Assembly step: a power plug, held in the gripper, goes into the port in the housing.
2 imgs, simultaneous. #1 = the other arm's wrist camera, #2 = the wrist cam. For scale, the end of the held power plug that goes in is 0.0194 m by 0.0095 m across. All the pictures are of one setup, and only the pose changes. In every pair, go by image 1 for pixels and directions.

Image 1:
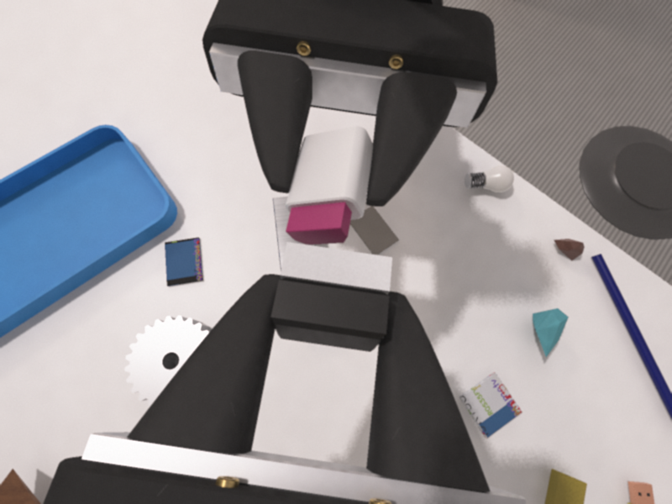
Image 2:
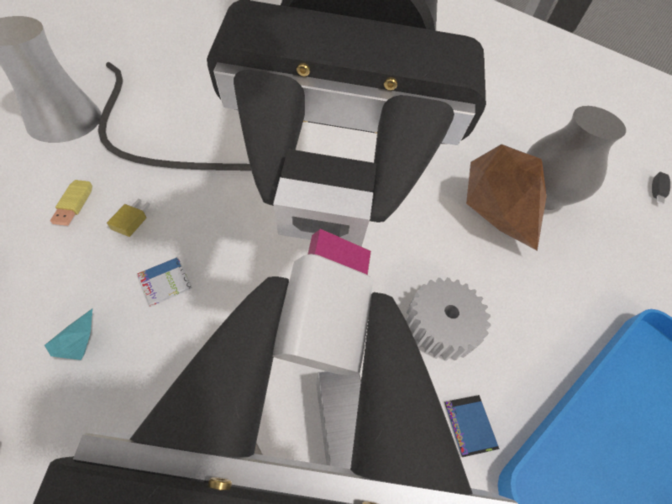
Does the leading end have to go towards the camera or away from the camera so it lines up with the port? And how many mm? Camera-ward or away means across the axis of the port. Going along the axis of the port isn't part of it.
3 mm away
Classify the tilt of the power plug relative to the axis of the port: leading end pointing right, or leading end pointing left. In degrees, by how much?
1 degree left
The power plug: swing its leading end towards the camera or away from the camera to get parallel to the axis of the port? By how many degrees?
0 degrees
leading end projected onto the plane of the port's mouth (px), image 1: (315, 256)

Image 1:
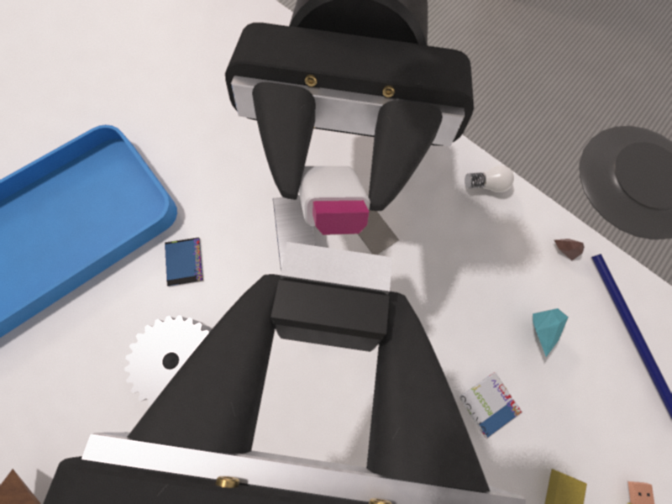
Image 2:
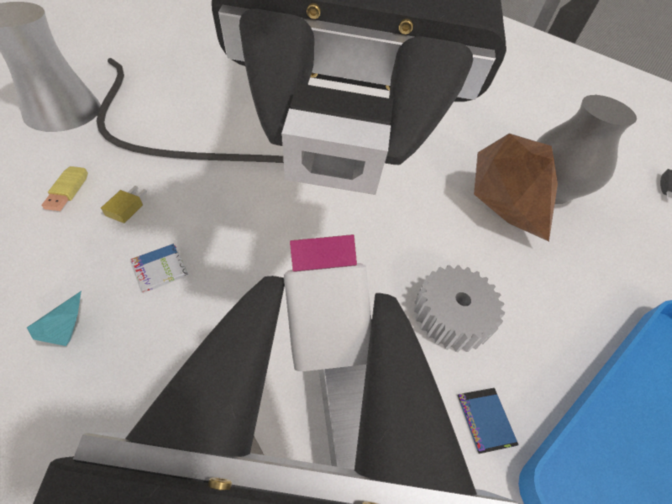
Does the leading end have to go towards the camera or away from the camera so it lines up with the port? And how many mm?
10 mm towards
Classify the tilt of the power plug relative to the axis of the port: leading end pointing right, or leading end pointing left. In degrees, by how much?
15 degrees right
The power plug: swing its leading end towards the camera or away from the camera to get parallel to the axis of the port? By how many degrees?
31 degrees away
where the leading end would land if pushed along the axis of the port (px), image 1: (334, 274)

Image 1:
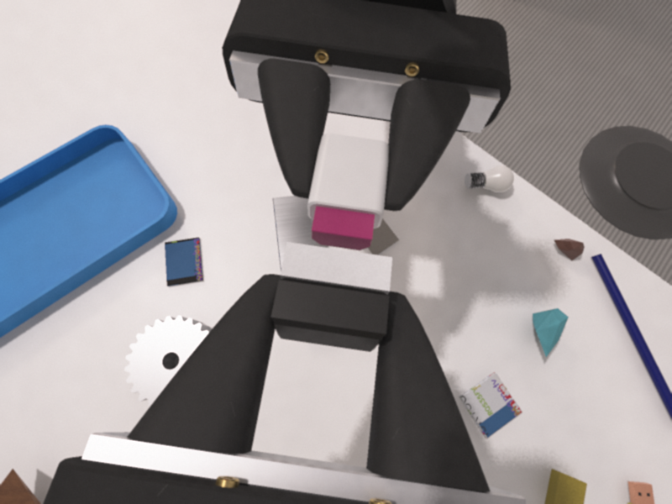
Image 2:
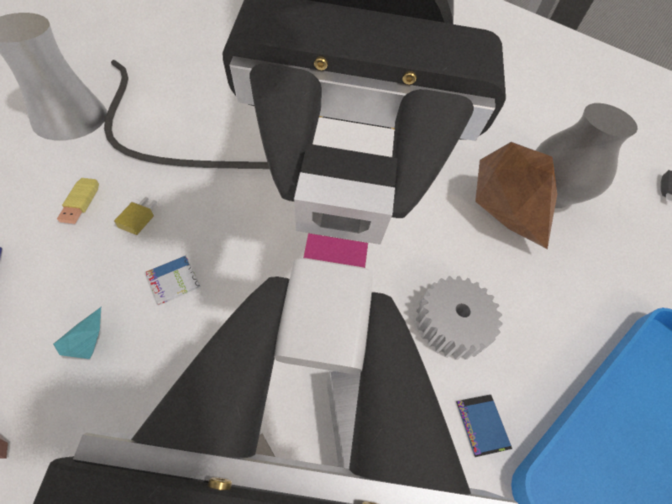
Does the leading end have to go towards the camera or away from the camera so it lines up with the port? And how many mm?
0 mm
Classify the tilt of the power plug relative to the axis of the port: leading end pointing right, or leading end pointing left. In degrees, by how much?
0 degrees
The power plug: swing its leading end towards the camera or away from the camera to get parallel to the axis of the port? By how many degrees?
0 degrees
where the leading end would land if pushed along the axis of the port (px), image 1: (337, 263)

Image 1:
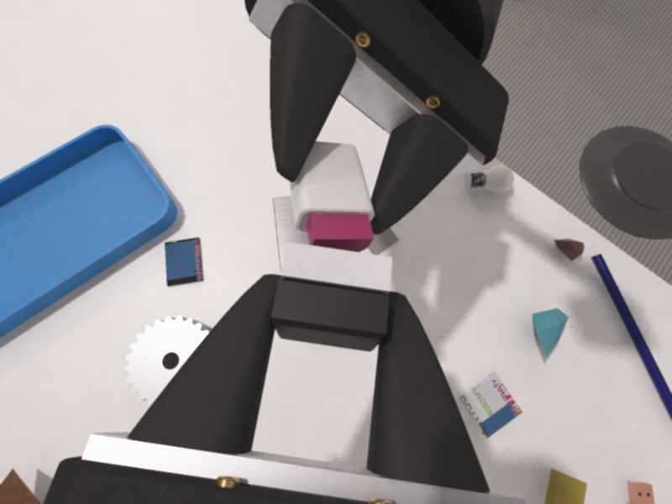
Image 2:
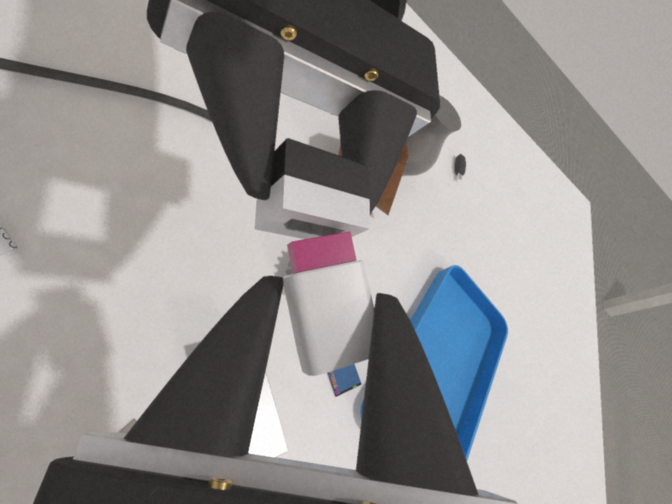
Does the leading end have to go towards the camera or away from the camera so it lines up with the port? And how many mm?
4 mm away
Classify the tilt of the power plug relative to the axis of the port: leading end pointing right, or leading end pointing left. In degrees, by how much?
17 degrees right
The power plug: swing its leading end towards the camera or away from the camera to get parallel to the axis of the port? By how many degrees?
4 degrees away
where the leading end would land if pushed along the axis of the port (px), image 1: (338, 259)
